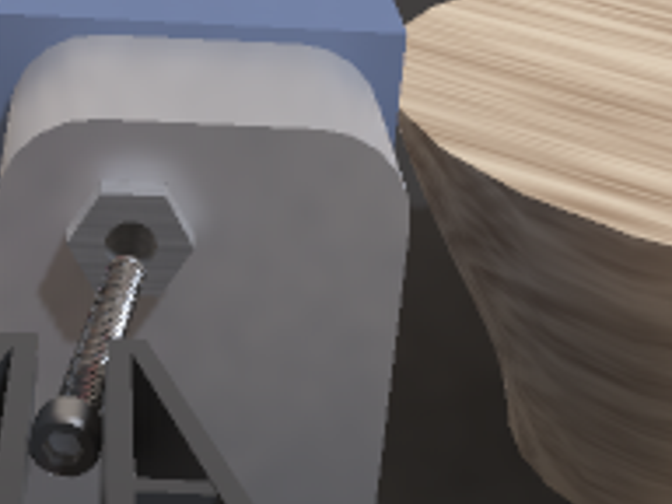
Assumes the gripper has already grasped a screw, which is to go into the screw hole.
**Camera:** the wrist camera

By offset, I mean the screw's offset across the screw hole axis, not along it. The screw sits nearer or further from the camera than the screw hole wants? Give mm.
Nearer, 3 mm.
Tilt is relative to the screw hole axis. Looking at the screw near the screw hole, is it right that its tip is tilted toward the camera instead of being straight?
Yes
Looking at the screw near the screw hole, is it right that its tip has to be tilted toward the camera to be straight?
No
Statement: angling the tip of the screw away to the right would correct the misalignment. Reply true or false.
false
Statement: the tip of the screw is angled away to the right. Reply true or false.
true
